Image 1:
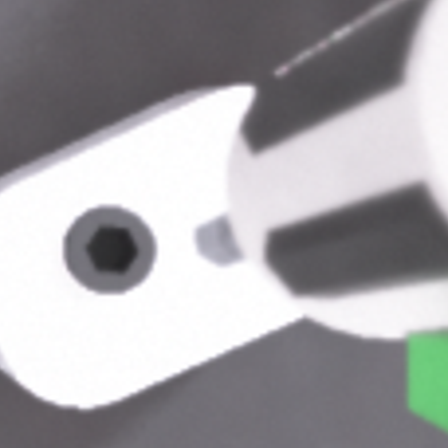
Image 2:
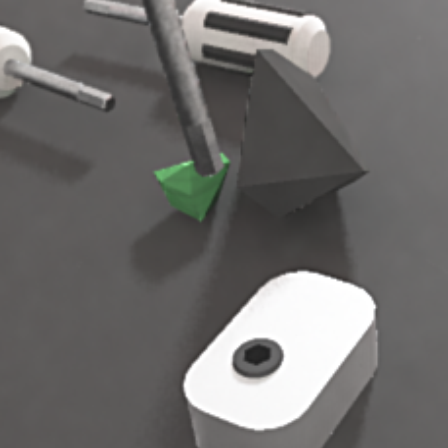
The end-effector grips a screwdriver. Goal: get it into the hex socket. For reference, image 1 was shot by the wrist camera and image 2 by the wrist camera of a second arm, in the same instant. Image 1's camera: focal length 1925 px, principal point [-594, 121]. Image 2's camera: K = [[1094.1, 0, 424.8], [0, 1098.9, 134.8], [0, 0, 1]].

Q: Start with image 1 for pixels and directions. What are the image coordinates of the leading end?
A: [218, 241]
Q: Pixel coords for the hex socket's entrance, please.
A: [112, 250]
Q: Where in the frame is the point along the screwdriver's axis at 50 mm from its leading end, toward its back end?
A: [423, 172]
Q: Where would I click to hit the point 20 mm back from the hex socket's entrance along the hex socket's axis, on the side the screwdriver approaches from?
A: [164, 263]
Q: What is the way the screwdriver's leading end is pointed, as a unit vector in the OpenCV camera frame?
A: [0.16, 0.14, 0.98]
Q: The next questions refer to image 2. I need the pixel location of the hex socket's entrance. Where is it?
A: [257, 354]
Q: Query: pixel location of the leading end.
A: [210, 170]
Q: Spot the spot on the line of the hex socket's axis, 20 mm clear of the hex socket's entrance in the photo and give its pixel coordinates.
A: [244, 274]
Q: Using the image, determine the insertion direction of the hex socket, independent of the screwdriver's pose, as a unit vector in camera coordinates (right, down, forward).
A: [0.03, 0.83, 0.56]
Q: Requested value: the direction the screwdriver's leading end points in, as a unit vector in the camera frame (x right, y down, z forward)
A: [0.16, 0.86, 0.49]
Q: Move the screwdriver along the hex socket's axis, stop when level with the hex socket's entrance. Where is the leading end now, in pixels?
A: [241, 347]
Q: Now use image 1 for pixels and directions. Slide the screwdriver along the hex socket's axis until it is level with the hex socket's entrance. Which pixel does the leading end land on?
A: [98, 217]
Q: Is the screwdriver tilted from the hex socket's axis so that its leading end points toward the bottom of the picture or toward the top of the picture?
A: down
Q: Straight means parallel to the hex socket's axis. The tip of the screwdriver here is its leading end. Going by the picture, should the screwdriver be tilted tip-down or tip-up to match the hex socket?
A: tip-up
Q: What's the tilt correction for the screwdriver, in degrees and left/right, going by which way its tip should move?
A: 3° left
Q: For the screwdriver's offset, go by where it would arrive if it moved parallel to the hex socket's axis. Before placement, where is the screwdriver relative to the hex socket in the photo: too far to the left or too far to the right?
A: It's too far to the left.
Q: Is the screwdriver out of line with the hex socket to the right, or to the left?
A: left
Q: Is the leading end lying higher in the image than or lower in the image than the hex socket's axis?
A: higher
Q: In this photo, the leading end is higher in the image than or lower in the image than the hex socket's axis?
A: higher
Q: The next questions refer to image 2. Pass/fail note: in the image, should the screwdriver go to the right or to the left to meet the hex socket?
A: To the right
